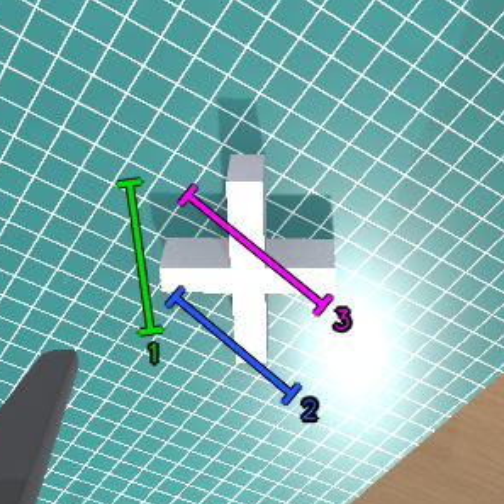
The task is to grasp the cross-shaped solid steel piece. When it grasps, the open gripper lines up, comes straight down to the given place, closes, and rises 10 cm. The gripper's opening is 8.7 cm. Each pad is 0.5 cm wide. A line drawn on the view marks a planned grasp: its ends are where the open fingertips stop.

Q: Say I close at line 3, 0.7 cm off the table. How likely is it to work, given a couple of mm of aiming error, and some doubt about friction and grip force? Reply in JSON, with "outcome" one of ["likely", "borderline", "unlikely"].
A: {"outcome": "likely"}
